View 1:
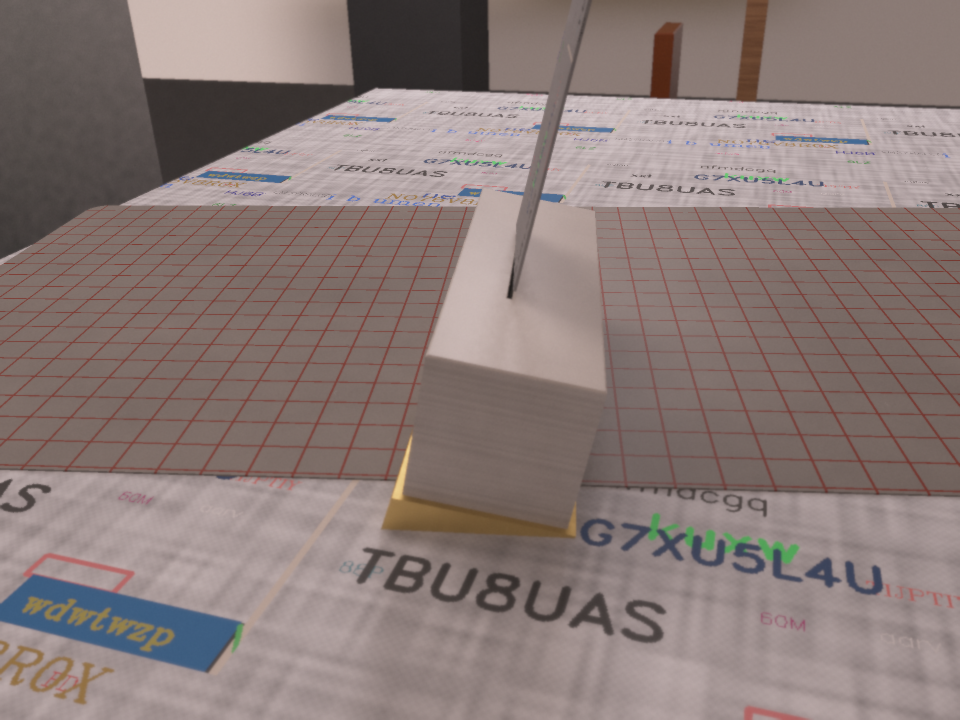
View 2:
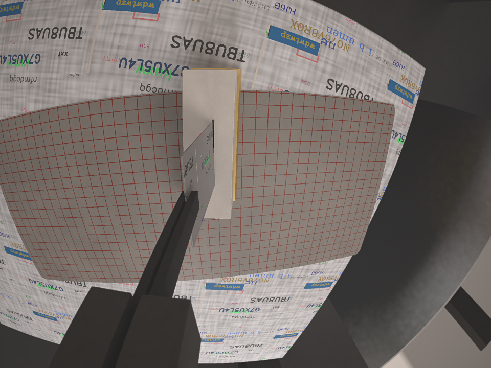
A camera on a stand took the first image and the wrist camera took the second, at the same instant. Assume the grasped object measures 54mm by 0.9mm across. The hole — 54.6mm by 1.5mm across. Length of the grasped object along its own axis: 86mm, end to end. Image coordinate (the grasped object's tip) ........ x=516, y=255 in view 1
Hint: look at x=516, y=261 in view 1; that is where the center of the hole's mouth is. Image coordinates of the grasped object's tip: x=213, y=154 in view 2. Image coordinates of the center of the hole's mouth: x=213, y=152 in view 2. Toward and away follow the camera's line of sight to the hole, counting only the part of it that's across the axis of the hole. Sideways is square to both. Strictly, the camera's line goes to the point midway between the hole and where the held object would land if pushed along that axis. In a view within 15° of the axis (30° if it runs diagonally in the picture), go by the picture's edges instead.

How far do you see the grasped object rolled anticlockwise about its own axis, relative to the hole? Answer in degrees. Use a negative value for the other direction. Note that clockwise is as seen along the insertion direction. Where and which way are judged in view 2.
2.7

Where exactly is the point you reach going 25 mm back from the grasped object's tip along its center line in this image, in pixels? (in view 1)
x=536, y=173

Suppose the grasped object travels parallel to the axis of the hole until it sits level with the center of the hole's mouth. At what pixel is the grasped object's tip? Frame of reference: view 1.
x=515, y=259

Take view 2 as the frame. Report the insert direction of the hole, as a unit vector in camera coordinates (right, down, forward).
[0.00, -0.42, 0.91]

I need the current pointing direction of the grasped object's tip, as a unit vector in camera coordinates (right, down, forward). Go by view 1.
[-0.21, 0.86, 0.47]

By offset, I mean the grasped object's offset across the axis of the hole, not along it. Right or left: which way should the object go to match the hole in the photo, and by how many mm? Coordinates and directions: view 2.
Left, 1 mm

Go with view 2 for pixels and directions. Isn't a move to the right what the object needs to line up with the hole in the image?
No

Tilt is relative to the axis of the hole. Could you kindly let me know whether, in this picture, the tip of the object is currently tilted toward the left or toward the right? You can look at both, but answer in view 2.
The tip is tilted toward the right.

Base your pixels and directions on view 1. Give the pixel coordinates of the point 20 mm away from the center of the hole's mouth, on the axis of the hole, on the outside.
x=530, y=196

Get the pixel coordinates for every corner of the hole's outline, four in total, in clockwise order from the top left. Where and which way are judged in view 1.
x=518, y=231, x=523, y=232, x=512, y=298, x=507, y=296

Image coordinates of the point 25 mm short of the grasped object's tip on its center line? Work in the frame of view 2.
x=207, y=165

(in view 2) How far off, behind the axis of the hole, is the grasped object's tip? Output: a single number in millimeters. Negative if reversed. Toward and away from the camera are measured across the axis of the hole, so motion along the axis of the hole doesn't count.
2

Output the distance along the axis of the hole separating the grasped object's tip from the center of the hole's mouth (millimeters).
1

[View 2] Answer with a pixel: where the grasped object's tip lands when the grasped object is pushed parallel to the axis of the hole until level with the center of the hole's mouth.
x=213, y=154
